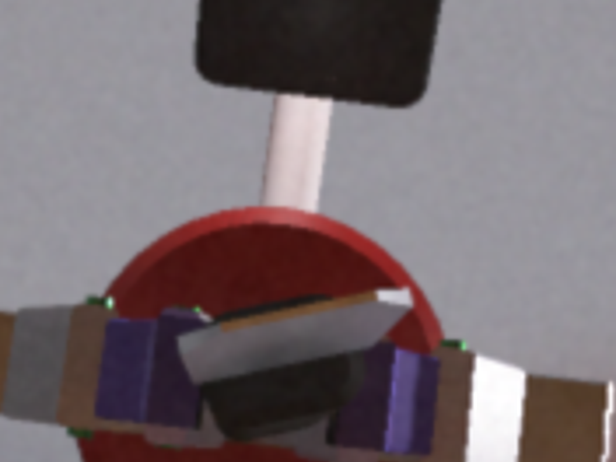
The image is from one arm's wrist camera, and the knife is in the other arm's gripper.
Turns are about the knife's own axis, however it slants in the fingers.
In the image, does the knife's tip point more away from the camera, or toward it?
Toward
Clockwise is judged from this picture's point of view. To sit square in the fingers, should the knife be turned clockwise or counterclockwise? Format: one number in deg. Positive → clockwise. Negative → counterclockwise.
19
